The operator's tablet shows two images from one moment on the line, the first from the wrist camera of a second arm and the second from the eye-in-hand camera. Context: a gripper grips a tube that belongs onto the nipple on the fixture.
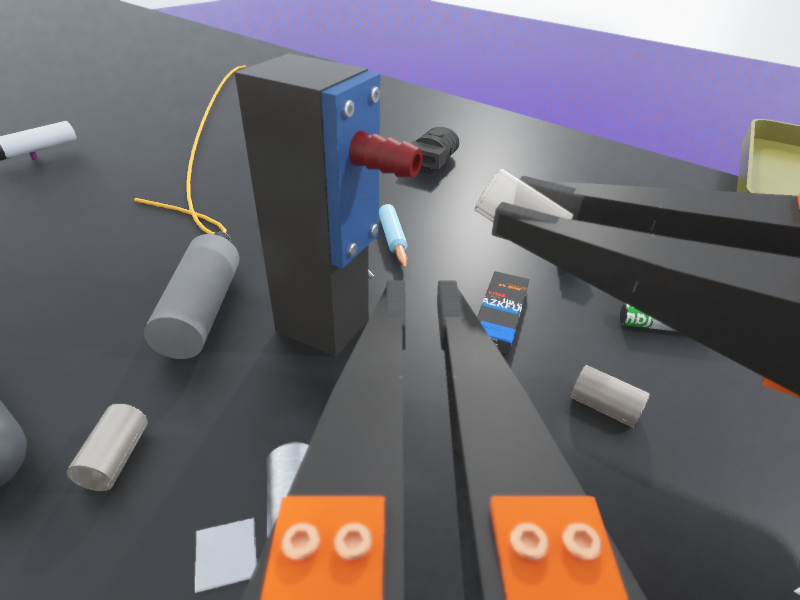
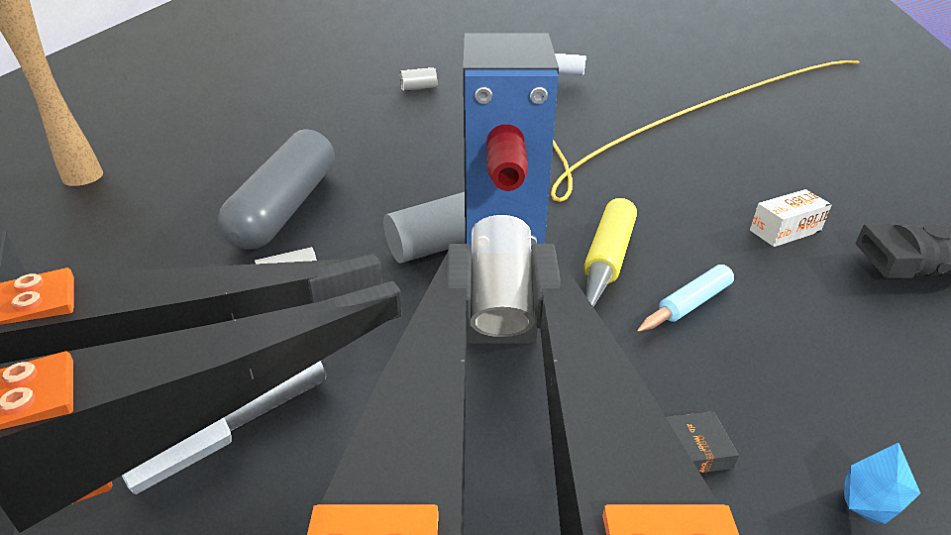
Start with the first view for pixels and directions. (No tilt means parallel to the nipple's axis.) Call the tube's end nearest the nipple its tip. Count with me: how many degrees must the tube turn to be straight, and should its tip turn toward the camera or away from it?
9 degrees, away from the camera.
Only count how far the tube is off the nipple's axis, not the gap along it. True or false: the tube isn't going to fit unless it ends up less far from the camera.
False
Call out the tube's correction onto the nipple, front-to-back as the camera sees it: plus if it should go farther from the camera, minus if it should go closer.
+2.1 mm
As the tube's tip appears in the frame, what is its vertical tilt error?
Tip tilted up
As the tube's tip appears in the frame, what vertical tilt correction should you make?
Tip tilted down
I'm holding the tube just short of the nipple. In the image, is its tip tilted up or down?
Up
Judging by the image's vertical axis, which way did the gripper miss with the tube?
Down
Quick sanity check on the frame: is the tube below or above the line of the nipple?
Below
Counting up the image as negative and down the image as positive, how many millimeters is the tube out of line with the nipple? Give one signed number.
+2.4 mm
